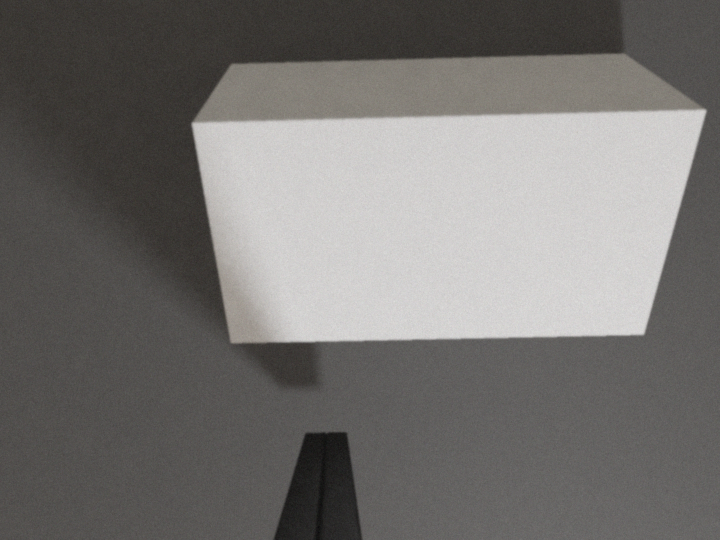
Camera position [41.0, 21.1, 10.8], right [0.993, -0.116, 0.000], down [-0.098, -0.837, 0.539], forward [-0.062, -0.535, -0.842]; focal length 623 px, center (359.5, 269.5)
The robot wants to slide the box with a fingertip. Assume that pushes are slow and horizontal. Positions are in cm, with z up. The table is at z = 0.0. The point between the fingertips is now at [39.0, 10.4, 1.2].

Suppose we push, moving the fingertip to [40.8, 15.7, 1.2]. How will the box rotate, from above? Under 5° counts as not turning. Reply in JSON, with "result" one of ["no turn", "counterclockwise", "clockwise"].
{"result": "clockwise"}

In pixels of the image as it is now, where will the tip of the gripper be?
[381, 235]

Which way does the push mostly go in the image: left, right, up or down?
up

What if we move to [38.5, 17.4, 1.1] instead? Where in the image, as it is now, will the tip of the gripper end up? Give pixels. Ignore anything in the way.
[236, 161]

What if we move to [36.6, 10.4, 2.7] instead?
[208, 514]

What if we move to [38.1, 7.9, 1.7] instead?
[302, 536]
